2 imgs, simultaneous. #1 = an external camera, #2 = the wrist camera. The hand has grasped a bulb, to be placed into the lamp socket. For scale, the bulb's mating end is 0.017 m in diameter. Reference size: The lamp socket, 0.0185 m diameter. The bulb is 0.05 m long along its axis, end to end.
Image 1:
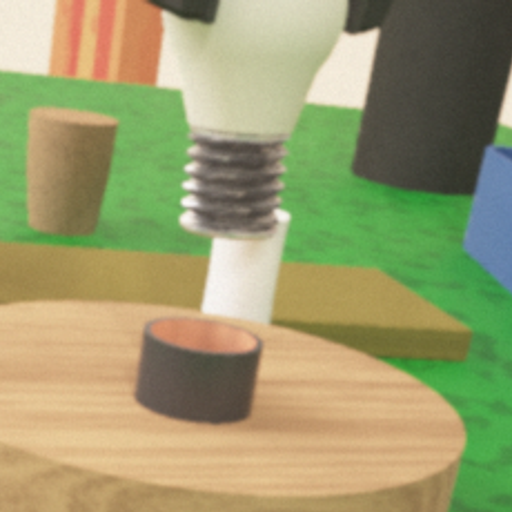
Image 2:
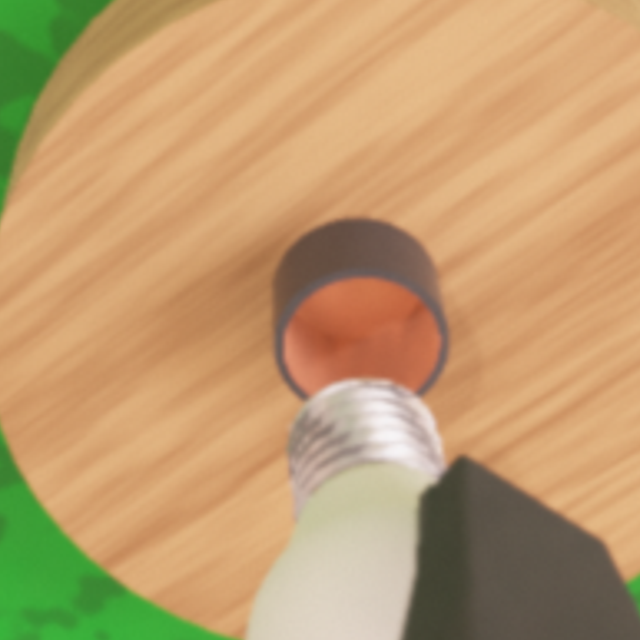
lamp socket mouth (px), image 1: (203, 335)
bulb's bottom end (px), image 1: (228, 230)
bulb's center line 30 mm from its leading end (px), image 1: (250, 41)
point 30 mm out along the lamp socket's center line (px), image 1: (232, 159)
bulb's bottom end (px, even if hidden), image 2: (360, 439)
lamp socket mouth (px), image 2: (362, 346)
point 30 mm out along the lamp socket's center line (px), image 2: (379, 498)
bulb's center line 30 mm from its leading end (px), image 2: (394, 615)
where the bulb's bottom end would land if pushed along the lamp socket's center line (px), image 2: (351, 350)
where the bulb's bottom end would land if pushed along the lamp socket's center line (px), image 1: (211, 336)
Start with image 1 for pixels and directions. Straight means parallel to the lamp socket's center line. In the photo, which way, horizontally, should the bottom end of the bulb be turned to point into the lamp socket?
Left
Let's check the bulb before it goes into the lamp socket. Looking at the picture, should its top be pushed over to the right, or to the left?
Right
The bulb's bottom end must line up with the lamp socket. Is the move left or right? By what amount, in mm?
left, 1 mm
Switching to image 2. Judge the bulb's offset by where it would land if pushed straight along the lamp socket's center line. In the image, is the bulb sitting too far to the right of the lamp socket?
No
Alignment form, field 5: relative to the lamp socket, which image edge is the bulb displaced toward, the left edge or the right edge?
Left edge
